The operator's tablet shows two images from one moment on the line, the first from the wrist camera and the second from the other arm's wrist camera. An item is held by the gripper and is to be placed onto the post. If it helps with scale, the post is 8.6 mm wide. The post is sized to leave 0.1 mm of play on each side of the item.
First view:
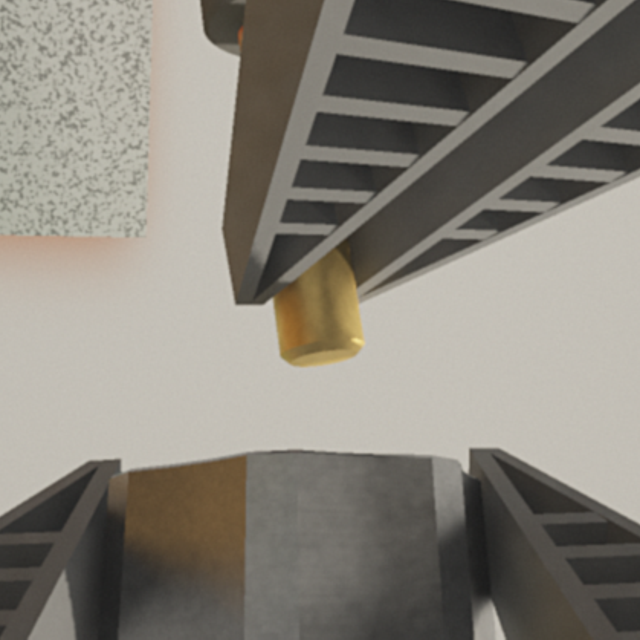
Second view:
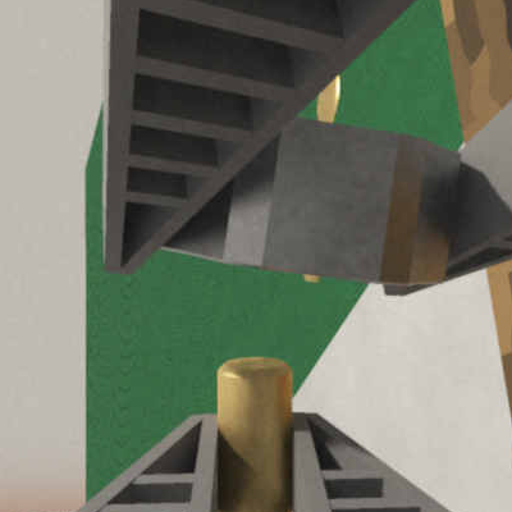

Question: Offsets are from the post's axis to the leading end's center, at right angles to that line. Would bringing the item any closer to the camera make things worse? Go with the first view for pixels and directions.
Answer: Yes
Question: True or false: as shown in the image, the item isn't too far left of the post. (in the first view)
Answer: False
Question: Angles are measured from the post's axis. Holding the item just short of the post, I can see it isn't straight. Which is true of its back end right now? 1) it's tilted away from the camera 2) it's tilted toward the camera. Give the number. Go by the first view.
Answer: 2
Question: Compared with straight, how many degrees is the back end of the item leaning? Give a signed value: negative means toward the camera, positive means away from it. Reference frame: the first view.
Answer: -4.0°
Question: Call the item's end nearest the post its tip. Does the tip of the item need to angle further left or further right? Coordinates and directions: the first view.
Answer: Further left
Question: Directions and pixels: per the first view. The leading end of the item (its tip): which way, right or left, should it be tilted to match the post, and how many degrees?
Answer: Left, 7.1°
